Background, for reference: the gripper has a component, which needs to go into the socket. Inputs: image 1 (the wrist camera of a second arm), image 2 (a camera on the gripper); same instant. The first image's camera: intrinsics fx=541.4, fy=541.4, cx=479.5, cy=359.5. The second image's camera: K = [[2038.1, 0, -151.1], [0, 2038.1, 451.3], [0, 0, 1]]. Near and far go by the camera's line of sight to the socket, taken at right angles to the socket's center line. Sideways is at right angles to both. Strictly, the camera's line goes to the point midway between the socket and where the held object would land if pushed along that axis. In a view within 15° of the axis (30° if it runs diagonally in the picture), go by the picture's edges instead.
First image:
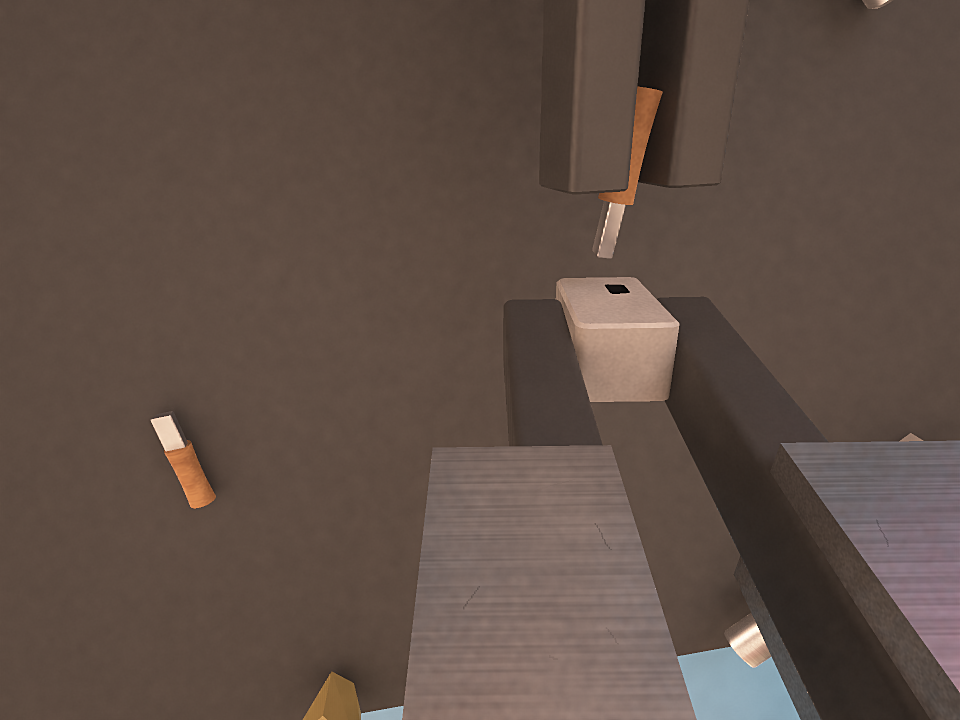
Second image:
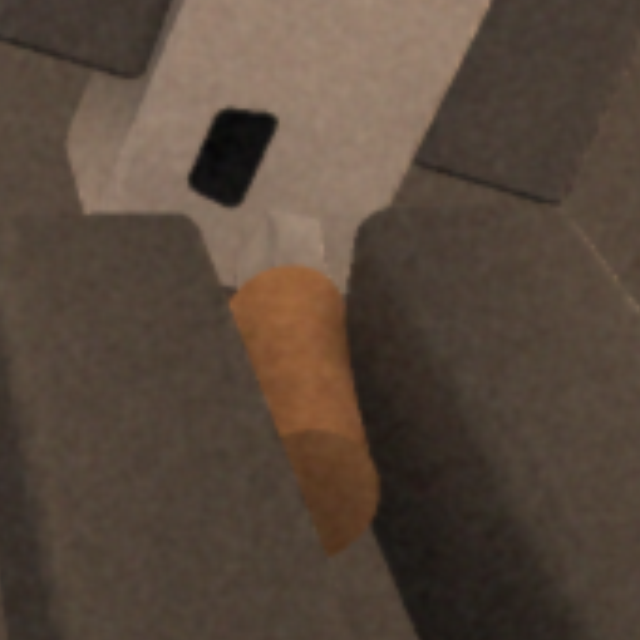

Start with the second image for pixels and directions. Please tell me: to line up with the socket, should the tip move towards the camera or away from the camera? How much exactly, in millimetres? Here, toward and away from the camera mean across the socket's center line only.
4.5 mm towards

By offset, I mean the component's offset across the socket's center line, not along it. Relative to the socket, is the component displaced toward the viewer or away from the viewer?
Away from the viewer

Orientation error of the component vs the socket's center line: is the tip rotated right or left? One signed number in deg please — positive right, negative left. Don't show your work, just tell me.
+6.5

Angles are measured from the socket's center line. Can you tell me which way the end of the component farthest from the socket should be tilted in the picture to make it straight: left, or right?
Right

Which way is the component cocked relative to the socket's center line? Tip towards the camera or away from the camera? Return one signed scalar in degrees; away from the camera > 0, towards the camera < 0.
+7.1
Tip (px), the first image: (602, 254)
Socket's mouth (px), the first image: (617, 288)
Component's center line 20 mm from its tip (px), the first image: (625, 159)
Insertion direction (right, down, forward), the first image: [0.02, 0.91, 0.41]
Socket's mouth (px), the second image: (230, 155)
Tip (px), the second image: (275, 252)
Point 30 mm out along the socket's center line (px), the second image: (328, 373)
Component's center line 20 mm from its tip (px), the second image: (291, 387)
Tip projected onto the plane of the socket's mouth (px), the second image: (255, 208)
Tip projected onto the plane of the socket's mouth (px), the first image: (599, 285)
